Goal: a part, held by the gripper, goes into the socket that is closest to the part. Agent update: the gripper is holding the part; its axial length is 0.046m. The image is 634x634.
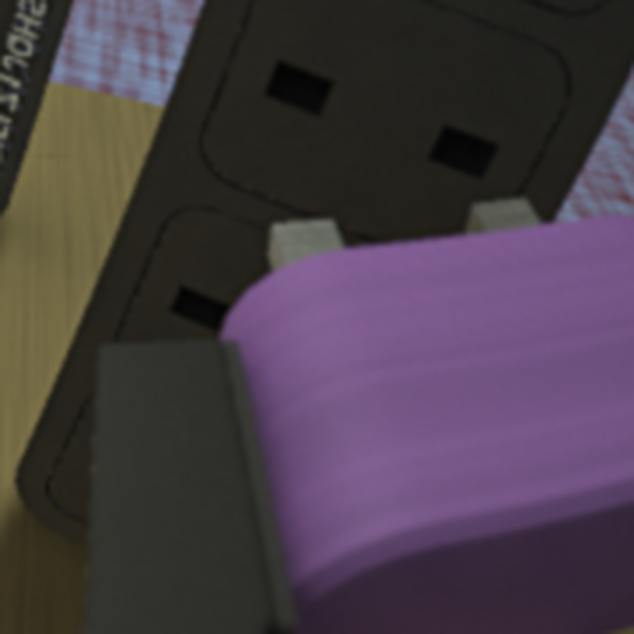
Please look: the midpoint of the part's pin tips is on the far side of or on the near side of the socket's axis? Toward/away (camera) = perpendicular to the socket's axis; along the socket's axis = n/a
far side
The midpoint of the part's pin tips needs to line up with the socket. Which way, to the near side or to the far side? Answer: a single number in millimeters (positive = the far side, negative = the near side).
-3
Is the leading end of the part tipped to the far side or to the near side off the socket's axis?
near side
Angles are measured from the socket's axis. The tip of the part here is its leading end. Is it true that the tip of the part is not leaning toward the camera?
No
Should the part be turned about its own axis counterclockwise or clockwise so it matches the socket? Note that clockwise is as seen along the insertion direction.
clockwise
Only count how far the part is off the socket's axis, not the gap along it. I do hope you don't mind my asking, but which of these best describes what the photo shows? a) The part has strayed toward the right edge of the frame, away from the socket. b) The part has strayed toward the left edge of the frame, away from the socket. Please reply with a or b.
a
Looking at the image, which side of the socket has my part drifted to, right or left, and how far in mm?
Right, 4 mm
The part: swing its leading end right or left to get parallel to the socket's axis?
right
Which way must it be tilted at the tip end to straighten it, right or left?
right
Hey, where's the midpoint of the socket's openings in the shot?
[381, 121]
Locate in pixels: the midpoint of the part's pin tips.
[399, 224]
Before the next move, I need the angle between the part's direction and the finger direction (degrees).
0 degrees
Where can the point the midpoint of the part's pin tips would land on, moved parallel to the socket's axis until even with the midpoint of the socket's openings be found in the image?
[410, 144]
